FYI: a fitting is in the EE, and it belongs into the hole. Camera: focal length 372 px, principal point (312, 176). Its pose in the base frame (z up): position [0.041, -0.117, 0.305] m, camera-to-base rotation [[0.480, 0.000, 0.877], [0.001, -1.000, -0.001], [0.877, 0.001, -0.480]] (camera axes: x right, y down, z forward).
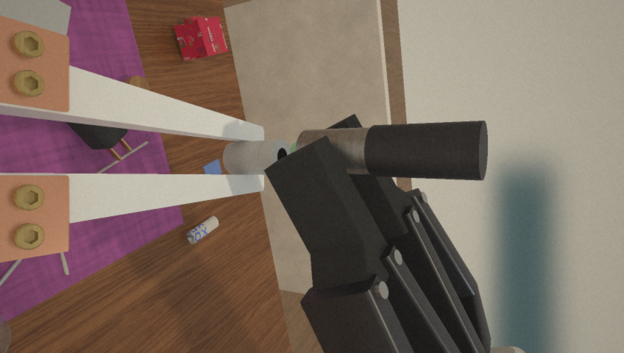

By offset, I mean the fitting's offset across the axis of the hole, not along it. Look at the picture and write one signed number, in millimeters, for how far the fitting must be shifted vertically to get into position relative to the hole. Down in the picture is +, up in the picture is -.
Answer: +2 mm
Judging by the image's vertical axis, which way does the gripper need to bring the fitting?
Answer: Down
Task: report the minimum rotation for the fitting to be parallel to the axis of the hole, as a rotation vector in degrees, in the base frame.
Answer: [-2, 4, 0]
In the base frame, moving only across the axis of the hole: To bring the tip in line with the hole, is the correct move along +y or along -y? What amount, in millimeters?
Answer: -y, 1 mm
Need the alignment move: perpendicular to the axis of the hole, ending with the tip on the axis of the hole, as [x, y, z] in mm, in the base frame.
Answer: [9.1, -1.3, 0.0]
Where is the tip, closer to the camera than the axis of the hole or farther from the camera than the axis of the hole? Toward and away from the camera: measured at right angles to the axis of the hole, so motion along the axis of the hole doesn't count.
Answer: closer
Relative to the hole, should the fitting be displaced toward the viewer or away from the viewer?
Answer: Away from the viewer
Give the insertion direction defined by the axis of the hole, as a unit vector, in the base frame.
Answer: [0.00, 0.00, -1.00]
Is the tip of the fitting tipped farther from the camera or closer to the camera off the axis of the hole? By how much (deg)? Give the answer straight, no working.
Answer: farther, 4 degrees
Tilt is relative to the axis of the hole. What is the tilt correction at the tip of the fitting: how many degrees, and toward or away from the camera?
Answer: 4° toward the camera
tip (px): (295, 151)
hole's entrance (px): (282, 157)
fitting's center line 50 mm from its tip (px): (447, 150)
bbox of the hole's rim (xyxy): [277, 147, 287, 166]
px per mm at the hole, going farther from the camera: 1.5
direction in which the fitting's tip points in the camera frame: [-0.84, -0.03, 0.54]
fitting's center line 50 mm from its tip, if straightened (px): (449, 145)
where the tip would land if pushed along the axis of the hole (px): (268, 152)
